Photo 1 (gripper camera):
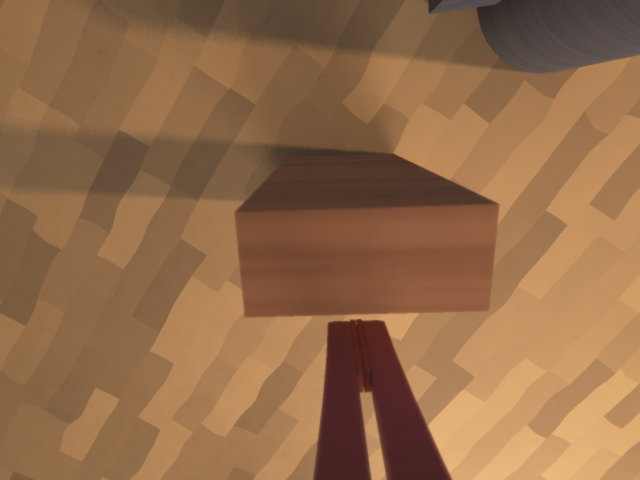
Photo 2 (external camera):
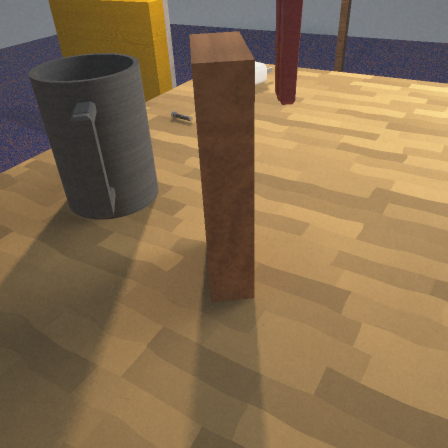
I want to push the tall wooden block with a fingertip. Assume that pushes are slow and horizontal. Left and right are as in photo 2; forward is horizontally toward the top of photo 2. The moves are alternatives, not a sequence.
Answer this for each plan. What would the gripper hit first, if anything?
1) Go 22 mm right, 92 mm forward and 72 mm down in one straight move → Nothing
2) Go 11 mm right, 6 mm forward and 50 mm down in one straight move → Nothing
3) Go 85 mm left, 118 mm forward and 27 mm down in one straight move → The tall wooden block
